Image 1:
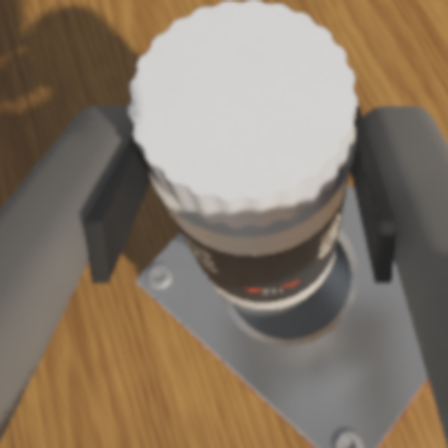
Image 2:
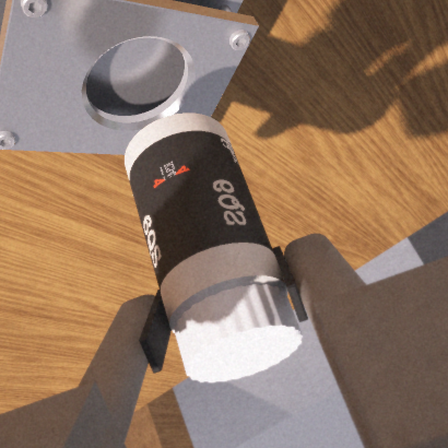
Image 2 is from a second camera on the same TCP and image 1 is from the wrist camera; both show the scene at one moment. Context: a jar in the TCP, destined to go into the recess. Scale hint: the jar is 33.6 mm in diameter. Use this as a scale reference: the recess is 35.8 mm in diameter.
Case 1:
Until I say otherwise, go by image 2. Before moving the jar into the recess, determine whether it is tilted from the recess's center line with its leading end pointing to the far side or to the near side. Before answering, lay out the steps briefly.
Leading end at (175, 148)
50 mm back along its center line: (219, 280)
If it were straight, that would be at (233, 278)
The difference has a component of 2.4 px to the near side
At about 1.59 px/mm, that's 2.4 / 1.59 = 1.5 mm
Its tail end leans asin(1.5 / 50) = 2° that way, so its leading end points to the far side
Answer: far side
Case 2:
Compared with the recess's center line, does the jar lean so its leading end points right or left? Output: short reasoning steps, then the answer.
Leading end at (175, 148)
50 mm back along its center line: (219, 280)
If it were straight, that would be at (233, 278)
The difference has a component of 13.2 px left
At about 3.57 px/mm, that's 13.2 / 3.57 = 3.7 mm
Its tail end leans asin(3.7 / 50) = 4° that way, so its leading end points right
Answer: right
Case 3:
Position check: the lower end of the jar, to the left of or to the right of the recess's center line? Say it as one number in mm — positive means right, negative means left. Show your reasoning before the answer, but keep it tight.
Leading end at (175, 148), recess at (139, 87)
Gap along the axis ≈ 30.0 mm
Pushed straight in, it lands at (146, 83)
Its miss has a component of 7.6 px right
Scale that way ≈ 2.96 px/mm
Offset = 7.6 / 2.96 = 2.6 mm
Answer: 2.6
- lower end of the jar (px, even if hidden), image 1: (266, 240)
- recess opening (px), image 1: (288, 273)
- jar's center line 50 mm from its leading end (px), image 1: (253, 159)
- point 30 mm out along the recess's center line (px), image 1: (277, 240)
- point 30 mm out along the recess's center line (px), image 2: (168, 151)
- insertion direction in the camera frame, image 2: [-0.36, -0.83, 0.44]
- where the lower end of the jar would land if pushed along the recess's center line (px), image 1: (279, 273)
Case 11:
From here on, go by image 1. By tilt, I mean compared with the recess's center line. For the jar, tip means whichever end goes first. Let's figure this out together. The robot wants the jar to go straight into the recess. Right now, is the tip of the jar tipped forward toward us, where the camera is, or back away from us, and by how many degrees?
Back away from us, 3 degrees.
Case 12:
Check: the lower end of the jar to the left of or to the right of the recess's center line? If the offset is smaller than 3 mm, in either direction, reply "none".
none
